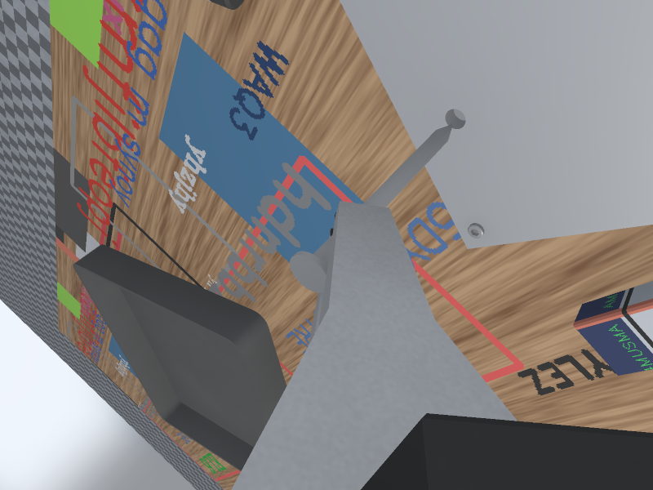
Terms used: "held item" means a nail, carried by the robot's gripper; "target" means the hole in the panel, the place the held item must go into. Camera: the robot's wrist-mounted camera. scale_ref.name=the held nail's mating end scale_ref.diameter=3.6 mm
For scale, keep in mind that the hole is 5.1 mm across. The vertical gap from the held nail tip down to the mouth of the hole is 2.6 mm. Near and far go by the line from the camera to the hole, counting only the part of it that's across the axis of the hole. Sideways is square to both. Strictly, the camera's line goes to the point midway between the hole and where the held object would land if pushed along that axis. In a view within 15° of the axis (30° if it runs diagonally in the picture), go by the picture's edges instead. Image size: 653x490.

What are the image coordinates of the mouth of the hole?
(455, 119)

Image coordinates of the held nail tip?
(451, 125)

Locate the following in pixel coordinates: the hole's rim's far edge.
(448, 125)

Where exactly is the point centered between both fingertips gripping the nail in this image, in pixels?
(356, 224)

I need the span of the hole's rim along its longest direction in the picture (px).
22 px

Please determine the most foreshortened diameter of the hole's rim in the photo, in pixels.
19 px

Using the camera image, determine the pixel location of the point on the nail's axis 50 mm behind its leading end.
(329, 252)

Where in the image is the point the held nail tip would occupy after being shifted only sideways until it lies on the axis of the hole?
(450, 124)

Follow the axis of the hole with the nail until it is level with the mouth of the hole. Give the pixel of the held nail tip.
(456, 120)

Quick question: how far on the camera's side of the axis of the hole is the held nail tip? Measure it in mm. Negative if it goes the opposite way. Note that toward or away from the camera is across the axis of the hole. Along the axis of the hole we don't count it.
-0.1

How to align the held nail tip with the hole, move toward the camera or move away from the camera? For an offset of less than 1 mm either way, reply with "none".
none

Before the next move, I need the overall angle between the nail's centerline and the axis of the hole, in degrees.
0 degrees
